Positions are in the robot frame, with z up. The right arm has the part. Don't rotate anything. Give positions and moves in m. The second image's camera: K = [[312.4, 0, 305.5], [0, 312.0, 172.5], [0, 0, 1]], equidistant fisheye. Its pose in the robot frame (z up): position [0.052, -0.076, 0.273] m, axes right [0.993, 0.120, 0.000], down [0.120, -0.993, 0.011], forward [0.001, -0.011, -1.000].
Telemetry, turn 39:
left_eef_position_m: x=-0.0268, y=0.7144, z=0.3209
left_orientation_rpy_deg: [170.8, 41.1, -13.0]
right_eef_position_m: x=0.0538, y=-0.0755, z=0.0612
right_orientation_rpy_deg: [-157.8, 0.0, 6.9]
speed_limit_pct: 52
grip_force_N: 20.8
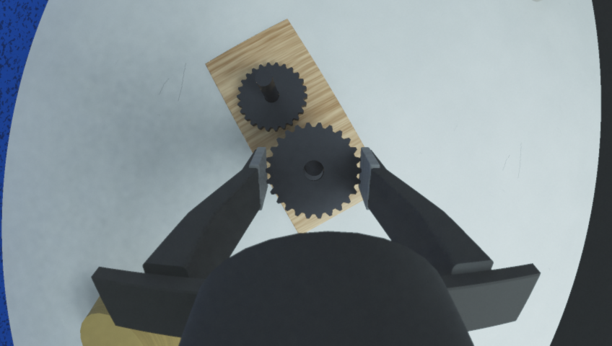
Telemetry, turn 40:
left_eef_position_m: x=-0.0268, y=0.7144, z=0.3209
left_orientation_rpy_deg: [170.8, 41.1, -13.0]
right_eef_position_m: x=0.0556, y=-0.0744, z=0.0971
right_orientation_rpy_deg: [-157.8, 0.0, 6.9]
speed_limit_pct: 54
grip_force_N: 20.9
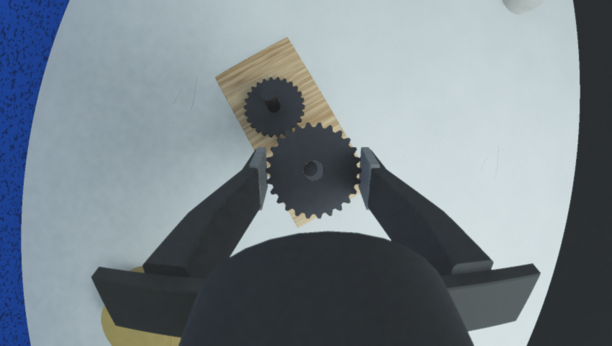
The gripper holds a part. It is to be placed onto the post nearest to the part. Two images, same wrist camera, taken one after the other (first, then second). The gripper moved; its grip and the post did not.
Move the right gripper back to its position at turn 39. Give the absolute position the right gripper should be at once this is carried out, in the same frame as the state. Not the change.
x=0.0538, y=-0.0755, z=0.0612
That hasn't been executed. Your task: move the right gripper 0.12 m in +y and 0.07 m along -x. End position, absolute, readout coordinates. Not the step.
x=-0.0144, y=0.0456, z=0.0971
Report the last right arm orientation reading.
[-157.8, 0.0, 6.9]
